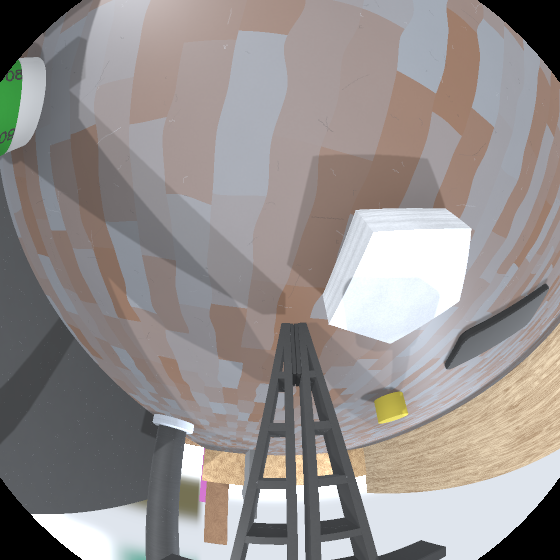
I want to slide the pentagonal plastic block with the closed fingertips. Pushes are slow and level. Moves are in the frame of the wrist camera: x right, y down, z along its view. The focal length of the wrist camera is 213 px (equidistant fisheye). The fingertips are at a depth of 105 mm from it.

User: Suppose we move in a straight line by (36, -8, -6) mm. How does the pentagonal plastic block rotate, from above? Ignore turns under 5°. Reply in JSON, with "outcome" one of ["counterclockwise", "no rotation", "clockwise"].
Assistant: {"outcome": "counterclockwise"}

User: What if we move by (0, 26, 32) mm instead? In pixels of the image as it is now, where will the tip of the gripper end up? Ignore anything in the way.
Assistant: (289, 358)
